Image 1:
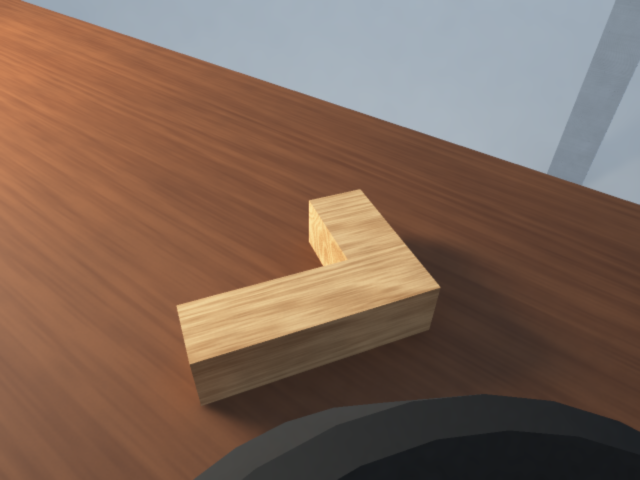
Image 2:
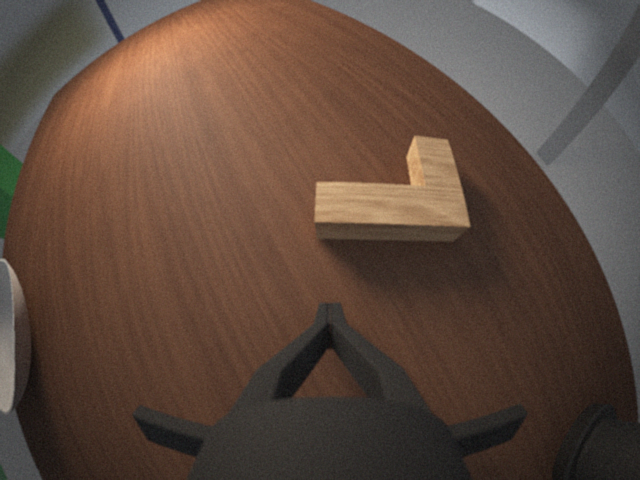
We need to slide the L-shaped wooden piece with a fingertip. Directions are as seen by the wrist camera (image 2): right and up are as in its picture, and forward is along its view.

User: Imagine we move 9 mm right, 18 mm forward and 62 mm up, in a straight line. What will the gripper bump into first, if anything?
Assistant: The L-shaped wooden piece

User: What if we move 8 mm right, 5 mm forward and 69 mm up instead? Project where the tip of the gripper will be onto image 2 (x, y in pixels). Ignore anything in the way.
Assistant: [343, 197]
